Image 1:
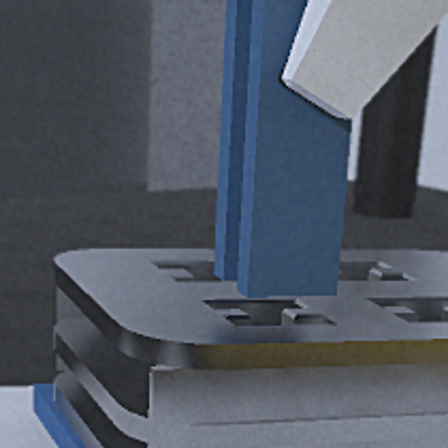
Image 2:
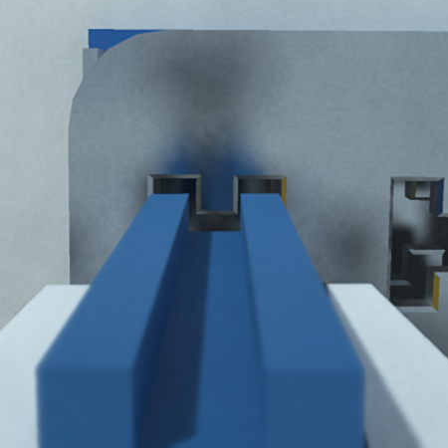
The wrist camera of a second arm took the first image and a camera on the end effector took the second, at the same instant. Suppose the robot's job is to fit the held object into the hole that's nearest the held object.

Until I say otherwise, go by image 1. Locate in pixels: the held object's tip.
(274, 284)
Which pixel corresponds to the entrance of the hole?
(267, 311)
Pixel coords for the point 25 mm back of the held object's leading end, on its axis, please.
(281, 181)
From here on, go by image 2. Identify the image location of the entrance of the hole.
(216, 242)
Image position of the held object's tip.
(214, 256)
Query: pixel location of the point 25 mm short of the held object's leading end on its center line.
(212, 292)
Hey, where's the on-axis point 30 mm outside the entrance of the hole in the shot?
(218, 284)
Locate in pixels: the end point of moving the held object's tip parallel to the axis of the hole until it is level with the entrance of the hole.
(214, 248)
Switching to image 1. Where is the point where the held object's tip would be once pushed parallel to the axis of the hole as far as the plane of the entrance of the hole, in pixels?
(272, 312)
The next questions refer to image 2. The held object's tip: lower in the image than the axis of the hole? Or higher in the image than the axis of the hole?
Lower
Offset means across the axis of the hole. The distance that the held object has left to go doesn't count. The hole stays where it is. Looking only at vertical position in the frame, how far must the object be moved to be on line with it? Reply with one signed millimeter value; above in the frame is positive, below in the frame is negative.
+1.0 mm
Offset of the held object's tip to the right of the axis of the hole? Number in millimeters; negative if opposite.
-0.4
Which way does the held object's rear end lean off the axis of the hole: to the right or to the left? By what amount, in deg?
1° left
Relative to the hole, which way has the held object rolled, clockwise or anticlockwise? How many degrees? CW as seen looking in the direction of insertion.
1° anticlockwise
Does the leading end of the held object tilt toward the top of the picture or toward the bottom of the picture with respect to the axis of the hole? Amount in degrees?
1° down
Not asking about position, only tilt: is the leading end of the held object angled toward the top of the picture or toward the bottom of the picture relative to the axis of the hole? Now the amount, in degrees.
1° down
